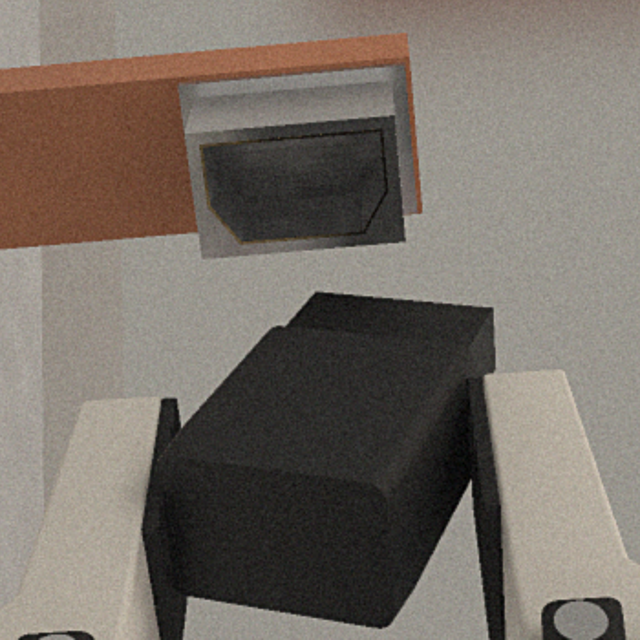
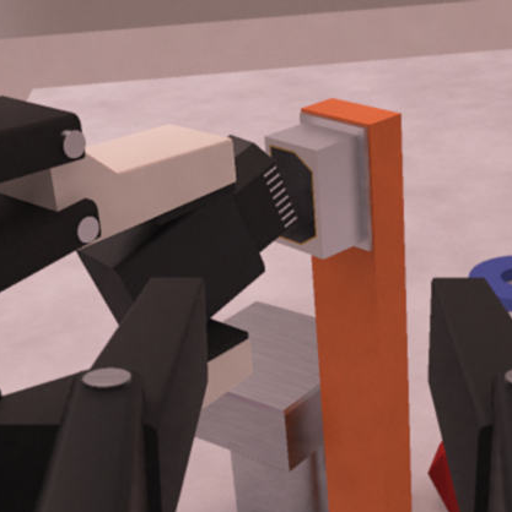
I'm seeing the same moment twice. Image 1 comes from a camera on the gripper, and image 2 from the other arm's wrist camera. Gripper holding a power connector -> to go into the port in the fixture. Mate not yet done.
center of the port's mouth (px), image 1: (296, 188)
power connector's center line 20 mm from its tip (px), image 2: (200, 238)
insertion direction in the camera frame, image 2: [0.72, -0.36, 0.59]

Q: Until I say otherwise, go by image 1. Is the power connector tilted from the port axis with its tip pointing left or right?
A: right

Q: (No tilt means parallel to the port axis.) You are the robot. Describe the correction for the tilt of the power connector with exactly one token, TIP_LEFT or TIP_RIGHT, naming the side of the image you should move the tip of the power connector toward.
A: TIP_LEFT
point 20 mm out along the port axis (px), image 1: (291, 255)

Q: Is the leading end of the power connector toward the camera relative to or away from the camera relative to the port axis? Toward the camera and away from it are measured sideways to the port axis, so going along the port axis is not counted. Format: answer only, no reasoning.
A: away
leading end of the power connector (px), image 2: (268, 183)
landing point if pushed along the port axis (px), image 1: (400, 277)
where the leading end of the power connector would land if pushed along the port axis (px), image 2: (332, 159)

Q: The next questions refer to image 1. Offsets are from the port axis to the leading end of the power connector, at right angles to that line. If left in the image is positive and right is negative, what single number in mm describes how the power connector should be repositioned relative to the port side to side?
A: +14 mm

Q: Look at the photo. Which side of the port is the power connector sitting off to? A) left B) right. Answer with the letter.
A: B
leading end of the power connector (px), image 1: (406, 348)
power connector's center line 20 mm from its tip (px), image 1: (350, 429)
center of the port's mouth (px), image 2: (293, 197)
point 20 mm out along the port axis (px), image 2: (229, 223)
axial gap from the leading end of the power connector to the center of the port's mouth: 19 mm

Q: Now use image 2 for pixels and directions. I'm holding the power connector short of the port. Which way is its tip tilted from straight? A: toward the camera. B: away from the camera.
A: A
